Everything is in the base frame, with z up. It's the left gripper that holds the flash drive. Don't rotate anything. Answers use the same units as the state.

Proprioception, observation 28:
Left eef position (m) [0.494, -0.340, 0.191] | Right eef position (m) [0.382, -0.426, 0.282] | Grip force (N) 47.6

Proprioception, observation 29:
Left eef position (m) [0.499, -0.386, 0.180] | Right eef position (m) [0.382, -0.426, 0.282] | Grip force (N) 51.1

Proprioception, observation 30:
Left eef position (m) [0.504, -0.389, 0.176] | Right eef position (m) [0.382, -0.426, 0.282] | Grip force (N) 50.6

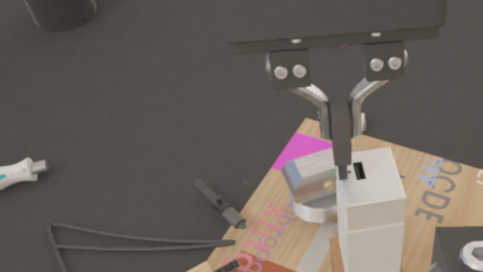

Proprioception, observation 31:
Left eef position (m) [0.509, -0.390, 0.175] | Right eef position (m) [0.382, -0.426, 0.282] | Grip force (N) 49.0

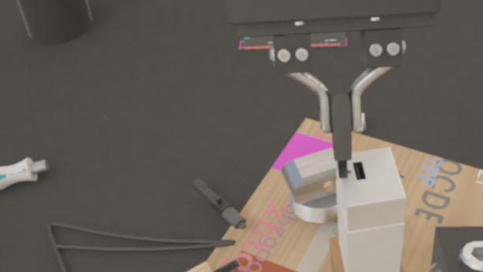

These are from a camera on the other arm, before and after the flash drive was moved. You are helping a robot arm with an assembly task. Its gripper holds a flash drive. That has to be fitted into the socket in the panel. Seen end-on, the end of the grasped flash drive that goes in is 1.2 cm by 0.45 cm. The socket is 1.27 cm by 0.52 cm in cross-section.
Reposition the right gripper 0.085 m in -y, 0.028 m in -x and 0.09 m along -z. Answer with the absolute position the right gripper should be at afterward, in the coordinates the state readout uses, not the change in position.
[0.354, -0.511, 0.192]

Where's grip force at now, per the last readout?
49.0 N

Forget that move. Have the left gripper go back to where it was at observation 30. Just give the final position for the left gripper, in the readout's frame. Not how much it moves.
[0.504, -0.389, 0.176]
